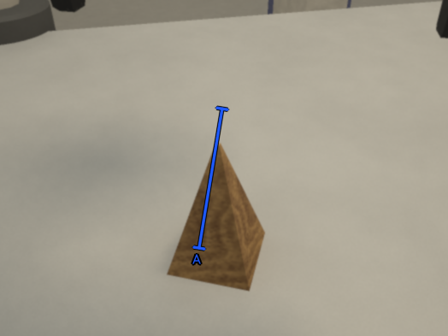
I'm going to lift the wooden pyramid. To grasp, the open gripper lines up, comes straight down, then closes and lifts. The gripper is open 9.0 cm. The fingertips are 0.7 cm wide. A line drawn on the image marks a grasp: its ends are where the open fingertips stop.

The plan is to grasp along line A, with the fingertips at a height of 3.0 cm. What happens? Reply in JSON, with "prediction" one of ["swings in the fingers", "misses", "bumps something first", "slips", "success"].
{"prediction": "success"}
